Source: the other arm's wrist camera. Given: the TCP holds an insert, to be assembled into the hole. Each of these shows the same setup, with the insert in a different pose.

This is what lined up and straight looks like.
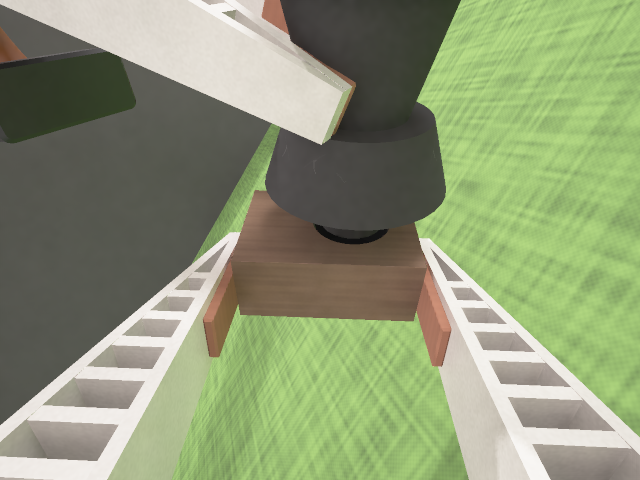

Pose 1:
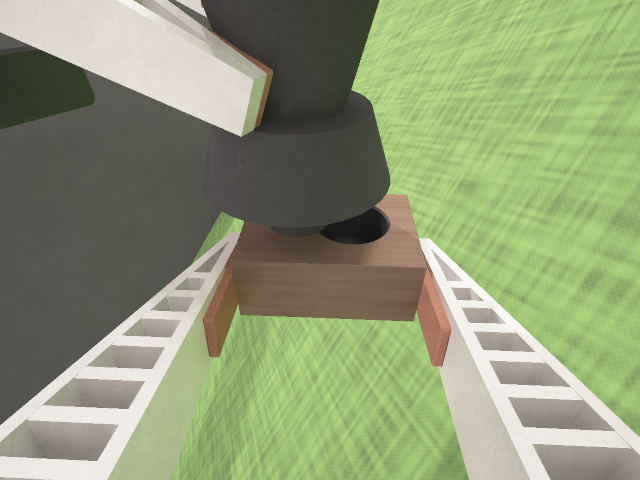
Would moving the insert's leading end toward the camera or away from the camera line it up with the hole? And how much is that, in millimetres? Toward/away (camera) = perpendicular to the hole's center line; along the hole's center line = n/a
3.5 mm away
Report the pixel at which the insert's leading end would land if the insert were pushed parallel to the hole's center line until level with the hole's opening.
(298, 226)
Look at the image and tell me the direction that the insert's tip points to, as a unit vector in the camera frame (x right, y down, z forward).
[-0.01, 0.78, 0.63]

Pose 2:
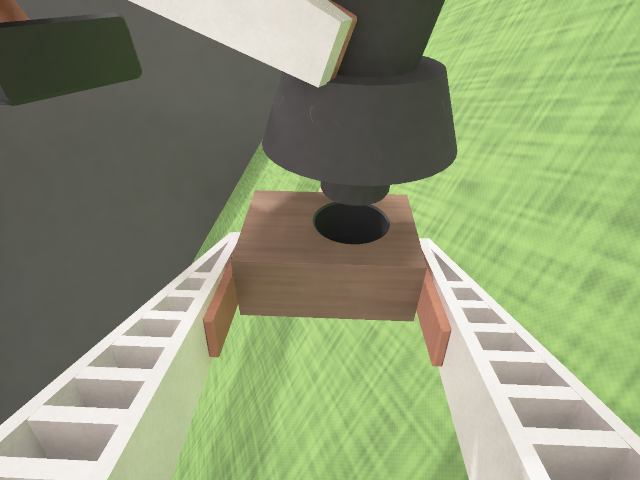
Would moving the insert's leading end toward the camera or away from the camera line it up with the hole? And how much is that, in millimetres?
0.6 mm away
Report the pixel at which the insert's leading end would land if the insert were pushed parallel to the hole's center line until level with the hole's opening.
(351, 221)
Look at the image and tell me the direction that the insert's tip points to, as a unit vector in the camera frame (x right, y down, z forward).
[-0.01, 0.79, 0.61]

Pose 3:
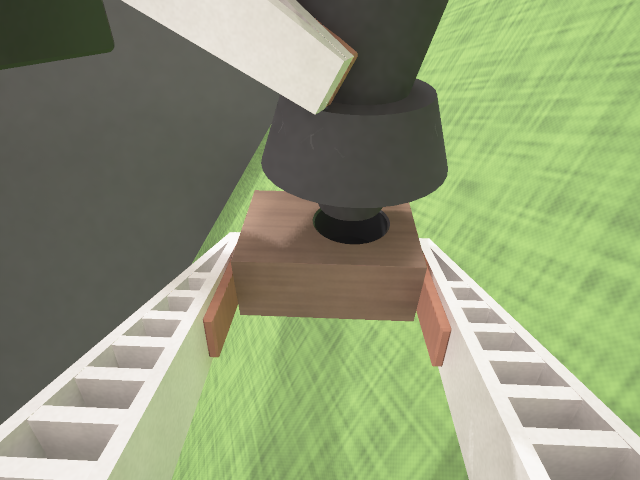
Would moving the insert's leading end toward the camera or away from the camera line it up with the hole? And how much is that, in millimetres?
0.5 mm toward
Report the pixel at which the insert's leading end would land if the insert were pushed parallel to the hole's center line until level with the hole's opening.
(349, 219)
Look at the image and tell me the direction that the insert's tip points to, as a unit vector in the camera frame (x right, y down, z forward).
[-0.01, 0.78, 0.63]

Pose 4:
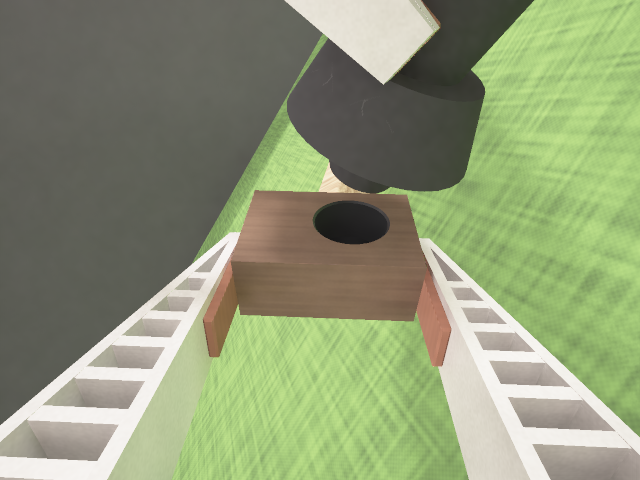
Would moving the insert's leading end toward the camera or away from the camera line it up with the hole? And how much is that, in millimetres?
4.0 mm toward
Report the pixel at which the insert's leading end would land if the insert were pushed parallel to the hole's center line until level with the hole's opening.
(356, 213)
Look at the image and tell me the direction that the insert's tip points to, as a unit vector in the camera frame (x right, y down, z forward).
[-0.28, 0.65, 0.70]

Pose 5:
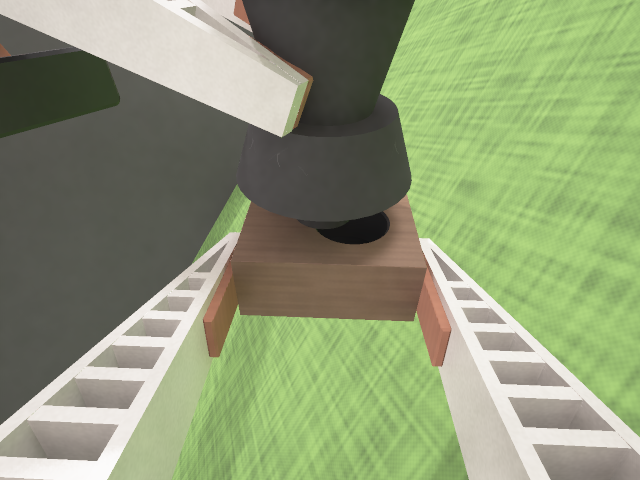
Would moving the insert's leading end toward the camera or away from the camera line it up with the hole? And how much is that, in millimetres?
3.6 mm toward
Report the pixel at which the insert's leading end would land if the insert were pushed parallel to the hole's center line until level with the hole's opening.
(322, 212)
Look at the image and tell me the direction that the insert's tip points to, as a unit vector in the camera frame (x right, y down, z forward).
[-0.01, 0.76, 0.65]

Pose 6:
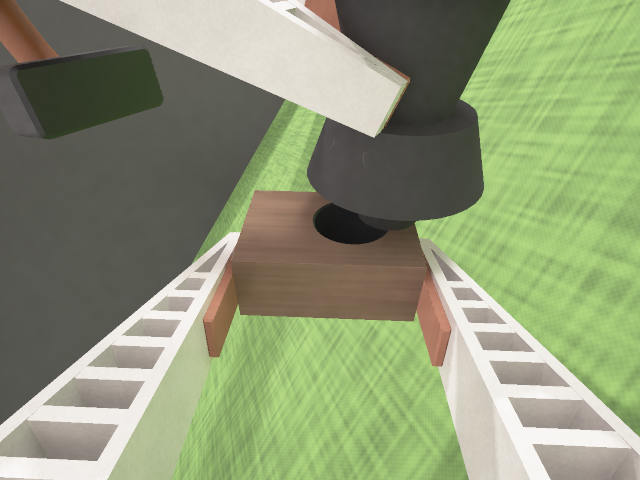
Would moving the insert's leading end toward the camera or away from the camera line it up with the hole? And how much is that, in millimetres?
5.4 mm toward
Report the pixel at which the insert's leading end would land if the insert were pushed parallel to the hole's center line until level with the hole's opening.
(387, 213)
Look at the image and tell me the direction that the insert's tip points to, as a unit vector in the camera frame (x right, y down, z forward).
[-0.01, 0.78, 0.63]

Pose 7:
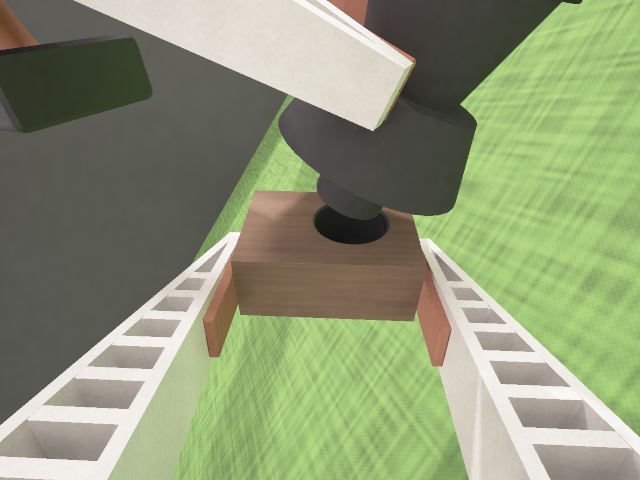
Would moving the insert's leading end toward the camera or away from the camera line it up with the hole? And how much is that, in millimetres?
3.2 mm away
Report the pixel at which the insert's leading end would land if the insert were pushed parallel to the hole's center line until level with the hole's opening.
(345, 226)
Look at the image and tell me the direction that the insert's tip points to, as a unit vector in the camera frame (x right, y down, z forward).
[-0.37, 0.72, 0.59]
